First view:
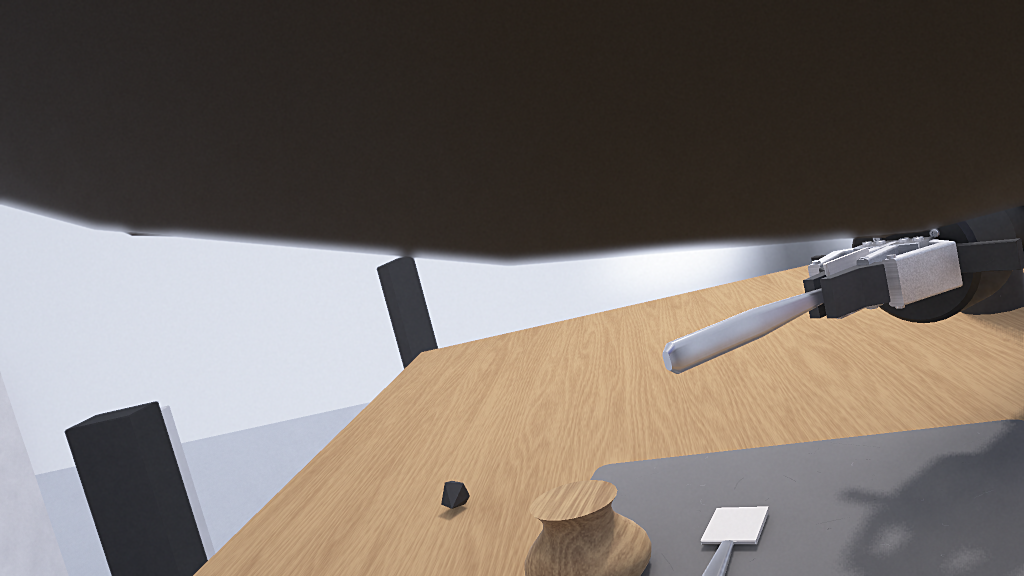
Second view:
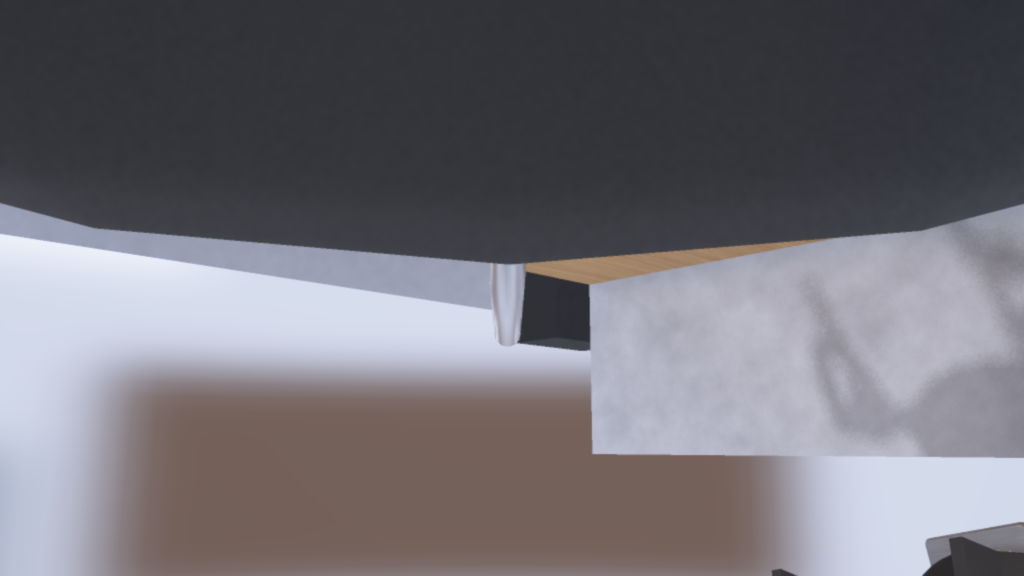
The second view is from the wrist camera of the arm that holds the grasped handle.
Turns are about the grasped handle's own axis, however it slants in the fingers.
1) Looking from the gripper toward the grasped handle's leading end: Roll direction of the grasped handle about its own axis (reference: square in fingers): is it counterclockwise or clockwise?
Clockwise
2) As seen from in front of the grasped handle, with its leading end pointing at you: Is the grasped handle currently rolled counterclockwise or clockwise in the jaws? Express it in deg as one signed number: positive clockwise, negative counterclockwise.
-5
